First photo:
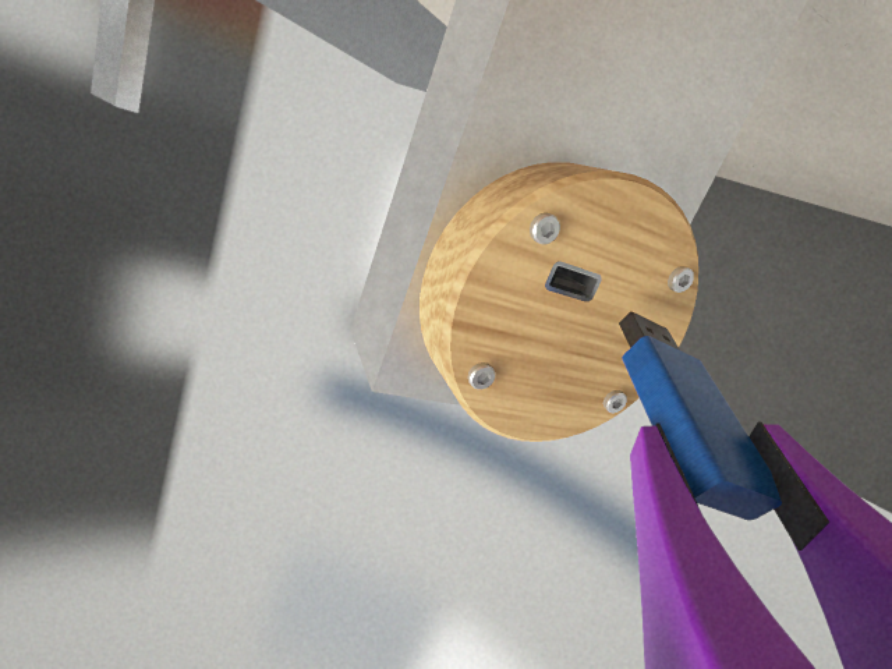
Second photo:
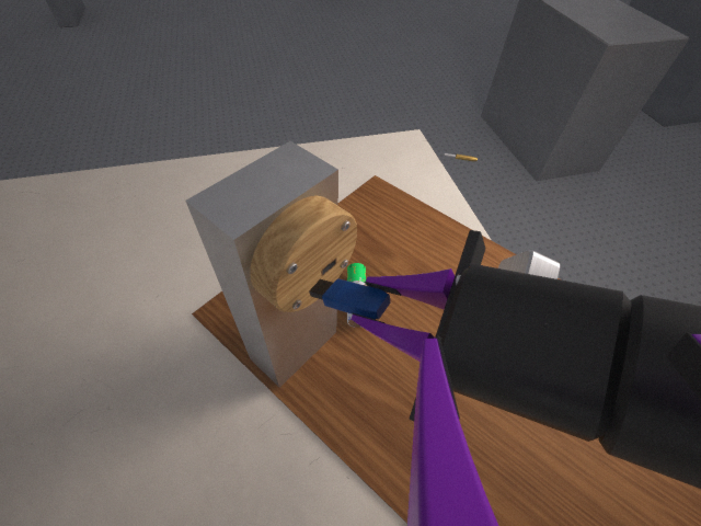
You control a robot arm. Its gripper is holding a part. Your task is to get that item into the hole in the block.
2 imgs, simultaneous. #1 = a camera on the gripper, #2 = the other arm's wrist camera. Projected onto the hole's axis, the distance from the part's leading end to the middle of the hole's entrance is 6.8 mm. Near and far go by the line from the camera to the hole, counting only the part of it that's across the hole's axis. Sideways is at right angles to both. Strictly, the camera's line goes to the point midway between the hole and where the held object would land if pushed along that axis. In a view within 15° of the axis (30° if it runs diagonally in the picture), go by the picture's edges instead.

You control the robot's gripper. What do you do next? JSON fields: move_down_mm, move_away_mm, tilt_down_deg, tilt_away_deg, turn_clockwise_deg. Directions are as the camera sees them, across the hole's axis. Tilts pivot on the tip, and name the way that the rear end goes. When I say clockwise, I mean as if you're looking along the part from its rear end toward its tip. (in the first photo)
{"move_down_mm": -0.6, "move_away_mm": -19.8, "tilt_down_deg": -21, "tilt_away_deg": 8, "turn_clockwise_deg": -4}
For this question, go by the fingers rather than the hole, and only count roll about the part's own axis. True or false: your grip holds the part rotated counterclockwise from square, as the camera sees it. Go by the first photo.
False
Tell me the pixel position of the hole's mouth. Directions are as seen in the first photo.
(573, 282)
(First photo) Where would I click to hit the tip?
(642, 325)
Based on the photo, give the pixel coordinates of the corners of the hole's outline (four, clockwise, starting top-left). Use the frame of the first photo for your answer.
(557, 265), (598, 279), (589, 298), (548, 285)
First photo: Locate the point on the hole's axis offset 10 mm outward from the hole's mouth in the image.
(598, 296)
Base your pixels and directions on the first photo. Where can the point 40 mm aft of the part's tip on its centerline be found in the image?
(717, 464)
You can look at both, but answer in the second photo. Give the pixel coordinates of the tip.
(315, 287)
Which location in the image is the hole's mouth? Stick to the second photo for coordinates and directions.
(329, 266)
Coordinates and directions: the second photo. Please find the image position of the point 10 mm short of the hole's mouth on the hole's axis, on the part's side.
(340, 275)
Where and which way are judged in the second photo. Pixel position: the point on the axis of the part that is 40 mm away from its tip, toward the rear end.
(372, 303)
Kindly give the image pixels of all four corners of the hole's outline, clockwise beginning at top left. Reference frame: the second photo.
(322, 270), (335, 258), (335, 263), (322, 274)
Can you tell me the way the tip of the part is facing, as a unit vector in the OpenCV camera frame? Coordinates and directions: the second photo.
[-0.83, -0.18, 0.52]
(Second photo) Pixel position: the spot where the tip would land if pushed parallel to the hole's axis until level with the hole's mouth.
(307, 281)
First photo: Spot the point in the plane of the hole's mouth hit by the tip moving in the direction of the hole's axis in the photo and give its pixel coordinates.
(624, 315)
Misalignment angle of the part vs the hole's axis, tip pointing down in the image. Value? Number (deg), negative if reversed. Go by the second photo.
19
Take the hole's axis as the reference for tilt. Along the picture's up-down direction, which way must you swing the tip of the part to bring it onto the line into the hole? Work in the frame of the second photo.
Upward
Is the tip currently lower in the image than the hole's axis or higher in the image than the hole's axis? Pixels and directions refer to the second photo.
Lower
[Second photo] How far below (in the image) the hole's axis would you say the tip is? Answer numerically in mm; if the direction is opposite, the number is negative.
15.5
